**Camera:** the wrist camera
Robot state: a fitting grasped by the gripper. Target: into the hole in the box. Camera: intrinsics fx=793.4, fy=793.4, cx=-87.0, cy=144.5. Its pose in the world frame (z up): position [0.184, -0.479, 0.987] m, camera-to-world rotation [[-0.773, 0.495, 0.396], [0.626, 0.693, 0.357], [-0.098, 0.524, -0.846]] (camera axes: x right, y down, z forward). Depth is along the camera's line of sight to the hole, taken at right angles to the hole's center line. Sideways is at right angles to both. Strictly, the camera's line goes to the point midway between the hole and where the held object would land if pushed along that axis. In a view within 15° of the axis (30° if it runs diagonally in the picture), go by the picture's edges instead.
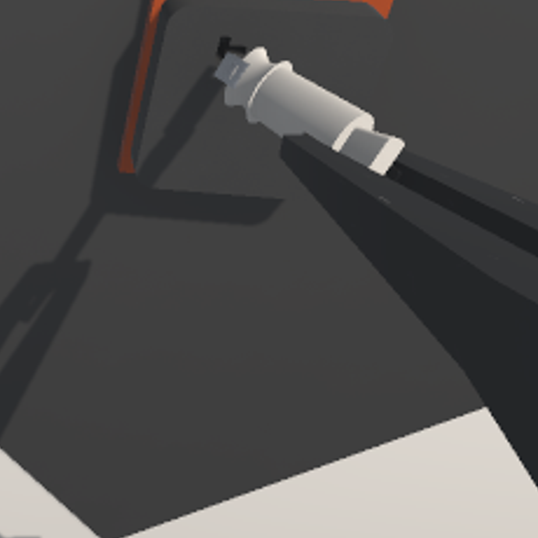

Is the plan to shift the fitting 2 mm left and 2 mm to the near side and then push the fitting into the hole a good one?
No. That move goes the wrong way. Swing the fitting's back end 13° left and 4° to the far side, pivoting on its leading end. Twist it 23° counterclockwise, as seen from its back end. Shift the fitting 2 mm right and 2 mm to the near side. Then slide it straight in.
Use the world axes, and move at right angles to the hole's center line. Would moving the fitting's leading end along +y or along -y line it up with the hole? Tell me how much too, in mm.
-y, 2 mm
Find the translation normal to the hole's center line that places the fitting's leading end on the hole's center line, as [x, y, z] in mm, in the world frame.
[-2.2, -1.8, 0.0]
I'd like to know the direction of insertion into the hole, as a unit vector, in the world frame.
[0.00, 0.00, -1.00]
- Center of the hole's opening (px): (231, 50)
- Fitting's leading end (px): (231, 68)
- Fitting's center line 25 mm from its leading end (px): (280, 99)
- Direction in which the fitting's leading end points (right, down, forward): [-0.05, -0.36, 0.93]
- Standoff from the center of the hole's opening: 4 mm
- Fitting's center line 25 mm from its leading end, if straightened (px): (258, 119)
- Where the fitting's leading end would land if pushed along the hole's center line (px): (226, 60)
